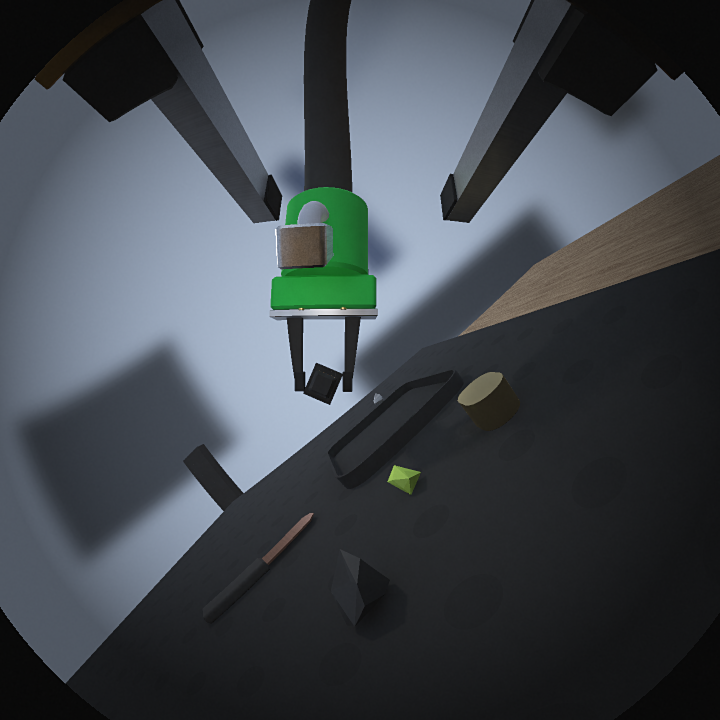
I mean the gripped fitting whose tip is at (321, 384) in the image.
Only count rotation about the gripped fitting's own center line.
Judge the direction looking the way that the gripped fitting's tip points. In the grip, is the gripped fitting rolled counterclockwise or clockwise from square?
counterclockwise
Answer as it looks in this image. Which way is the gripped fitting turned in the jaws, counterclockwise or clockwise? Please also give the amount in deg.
23° clockwise
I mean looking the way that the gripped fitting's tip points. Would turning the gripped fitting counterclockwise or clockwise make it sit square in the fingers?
clockwise
